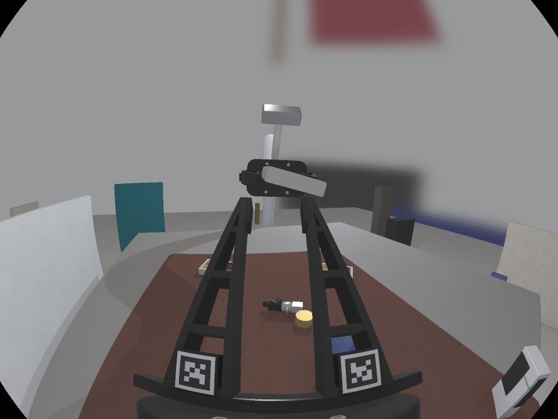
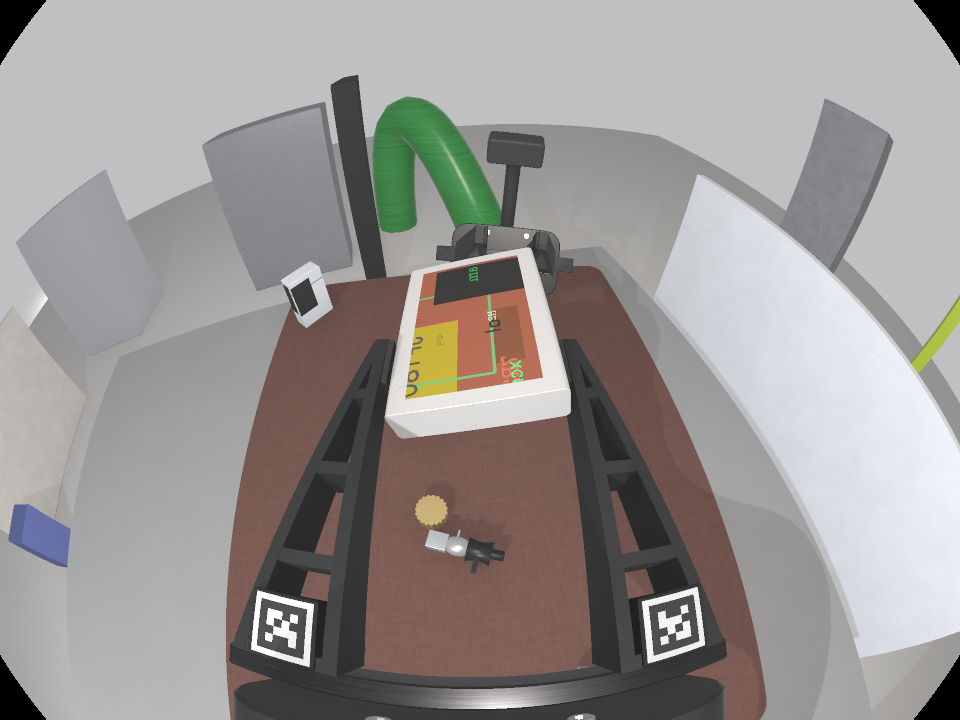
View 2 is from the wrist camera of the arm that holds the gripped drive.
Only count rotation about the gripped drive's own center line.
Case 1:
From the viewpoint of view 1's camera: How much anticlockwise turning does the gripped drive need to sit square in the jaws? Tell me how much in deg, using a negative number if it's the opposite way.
13
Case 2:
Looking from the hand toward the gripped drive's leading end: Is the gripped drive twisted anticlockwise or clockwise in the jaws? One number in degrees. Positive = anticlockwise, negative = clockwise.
13
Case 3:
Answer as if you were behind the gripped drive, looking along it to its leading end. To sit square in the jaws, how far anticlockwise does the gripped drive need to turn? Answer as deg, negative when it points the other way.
-13
